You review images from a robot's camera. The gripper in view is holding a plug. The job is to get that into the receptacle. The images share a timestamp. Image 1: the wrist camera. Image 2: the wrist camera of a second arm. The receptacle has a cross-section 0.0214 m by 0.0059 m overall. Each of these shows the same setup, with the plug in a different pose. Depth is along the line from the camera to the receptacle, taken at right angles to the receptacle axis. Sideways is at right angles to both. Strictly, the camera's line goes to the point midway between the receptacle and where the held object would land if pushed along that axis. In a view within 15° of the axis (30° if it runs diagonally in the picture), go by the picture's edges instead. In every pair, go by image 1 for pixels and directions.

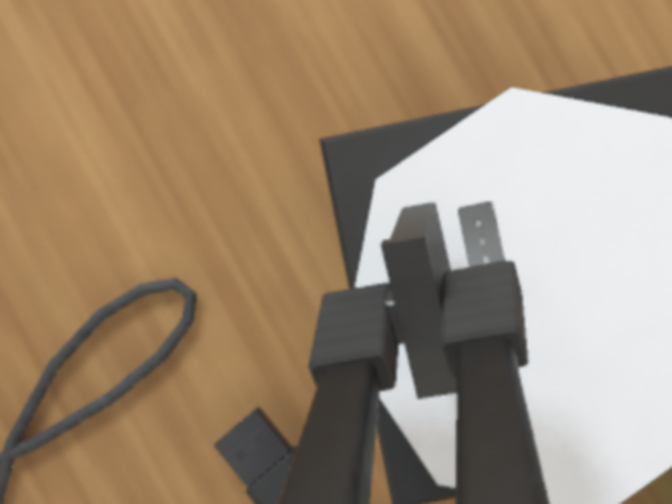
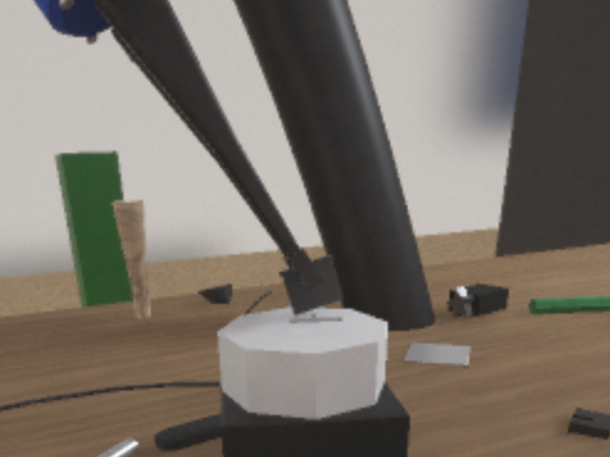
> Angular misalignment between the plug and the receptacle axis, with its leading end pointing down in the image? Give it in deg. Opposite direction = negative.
-17
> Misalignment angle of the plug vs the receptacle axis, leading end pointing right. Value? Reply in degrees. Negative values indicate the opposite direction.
5
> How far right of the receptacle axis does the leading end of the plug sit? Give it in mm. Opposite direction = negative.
-8.6
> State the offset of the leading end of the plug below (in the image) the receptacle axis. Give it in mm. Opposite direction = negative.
-0.6
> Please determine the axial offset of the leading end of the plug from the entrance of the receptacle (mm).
3.2

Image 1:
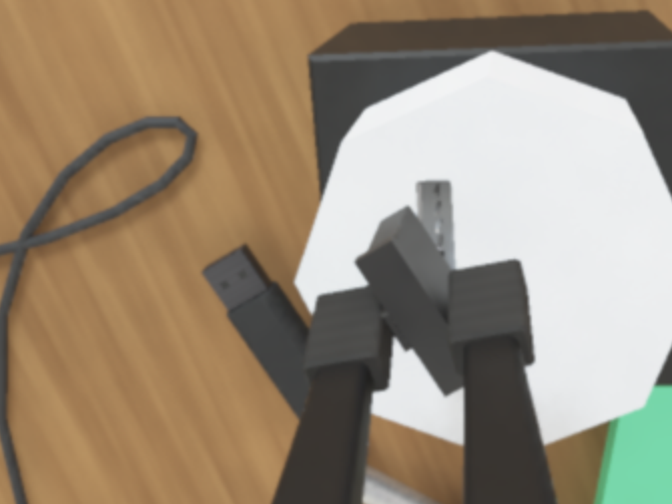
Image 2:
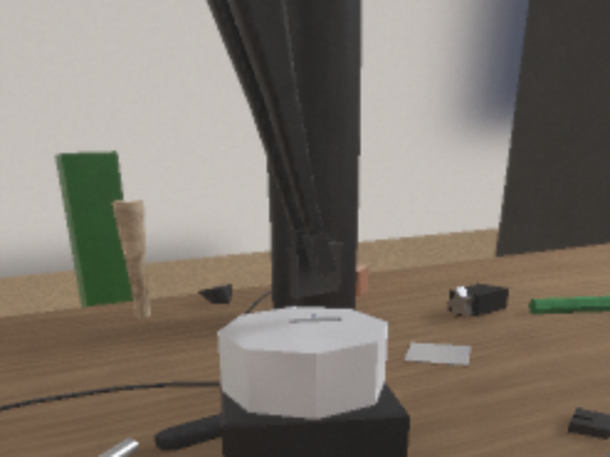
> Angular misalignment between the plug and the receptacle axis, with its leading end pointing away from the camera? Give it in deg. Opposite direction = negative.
1
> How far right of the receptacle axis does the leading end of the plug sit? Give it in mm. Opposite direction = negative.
0.1
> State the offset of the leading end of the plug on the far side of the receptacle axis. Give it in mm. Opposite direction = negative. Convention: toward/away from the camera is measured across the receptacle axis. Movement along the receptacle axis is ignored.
0.1
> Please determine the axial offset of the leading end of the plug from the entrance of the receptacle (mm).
10.9

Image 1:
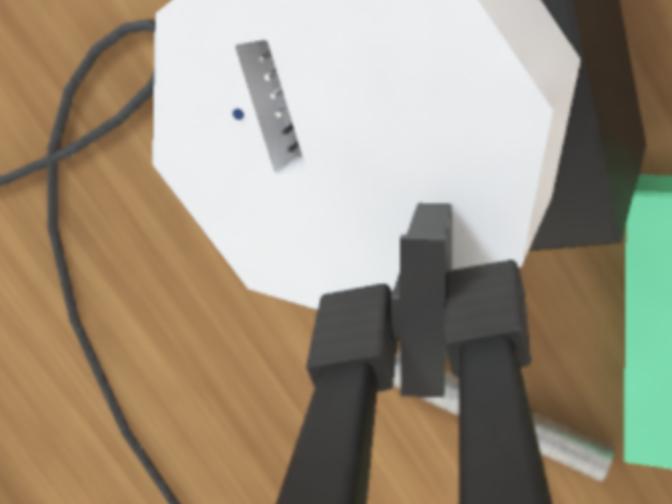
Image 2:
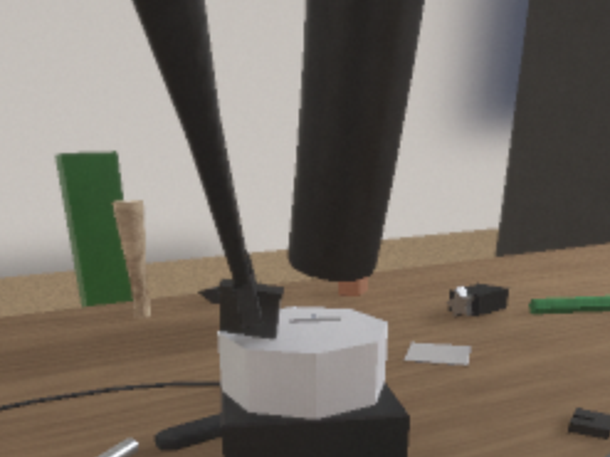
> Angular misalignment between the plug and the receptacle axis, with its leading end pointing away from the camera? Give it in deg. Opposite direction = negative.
14
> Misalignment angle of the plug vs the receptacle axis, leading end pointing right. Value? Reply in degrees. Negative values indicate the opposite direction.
-4
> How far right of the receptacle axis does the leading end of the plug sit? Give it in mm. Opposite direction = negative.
34.4
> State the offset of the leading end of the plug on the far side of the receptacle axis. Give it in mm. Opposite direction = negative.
0.4
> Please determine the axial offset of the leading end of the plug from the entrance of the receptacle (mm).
2.1

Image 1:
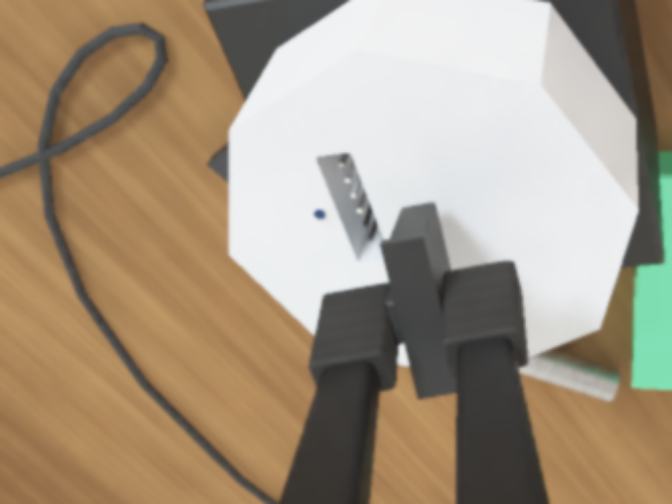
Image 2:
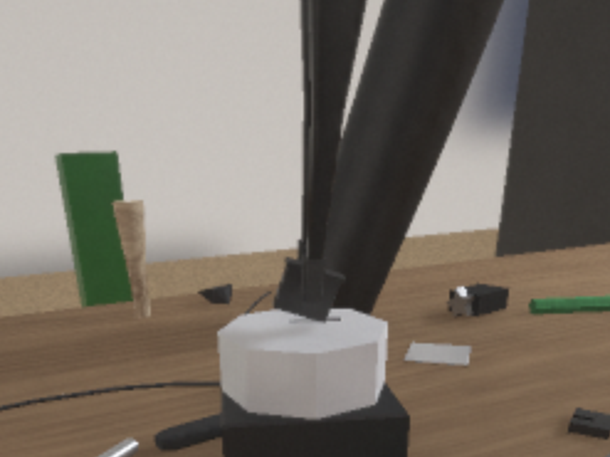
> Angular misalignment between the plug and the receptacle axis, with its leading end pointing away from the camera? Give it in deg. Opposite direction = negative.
22
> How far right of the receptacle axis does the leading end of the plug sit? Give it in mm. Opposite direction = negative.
14.1
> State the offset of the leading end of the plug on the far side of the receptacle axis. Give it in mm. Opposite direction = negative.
1.7
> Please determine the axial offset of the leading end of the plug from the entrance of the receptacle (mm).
6.1
